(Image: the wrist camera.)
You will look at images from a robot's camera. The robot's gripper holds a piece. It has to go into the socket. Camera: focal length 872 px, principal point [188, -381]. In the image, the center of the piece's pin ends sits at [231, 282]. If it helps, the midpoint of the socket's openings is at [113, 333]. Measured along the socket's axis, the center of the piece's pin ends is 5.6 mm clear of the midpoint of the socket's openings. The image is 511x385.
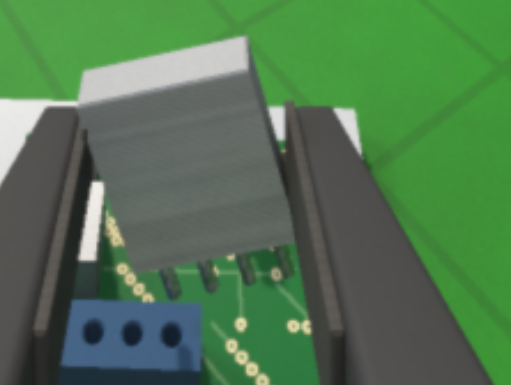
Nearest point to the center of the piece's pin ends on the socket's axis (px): [111, 306]
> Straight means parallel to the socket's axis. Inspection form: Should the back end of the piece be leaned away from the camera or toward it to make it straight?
The back end should be leaned 10° toward the camera.
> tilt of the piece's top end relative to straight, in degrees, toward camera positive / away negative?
-10°
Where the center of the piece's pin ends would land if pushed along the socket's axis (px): [230, 308]
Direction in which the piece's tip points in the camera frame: [0.26, 0.94, 0.22]
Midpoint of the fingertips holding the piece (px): [188, 138]
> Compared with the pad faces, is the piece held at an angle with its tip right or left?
Right
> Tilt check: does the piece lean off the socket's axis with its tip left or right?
Right
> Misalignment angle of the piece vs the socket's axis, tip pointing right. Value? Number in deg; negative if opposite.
15
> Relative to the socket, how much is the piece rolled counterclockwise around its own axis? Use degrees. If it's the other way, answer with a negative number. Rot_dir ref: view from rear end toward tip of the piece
2
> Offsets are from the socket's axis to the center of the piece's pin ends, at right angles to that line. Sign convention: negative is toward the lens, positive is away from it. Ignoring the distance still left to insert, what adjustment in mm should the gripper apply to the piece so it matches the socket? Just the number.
-2.3
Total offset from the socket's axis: 15.6 mm
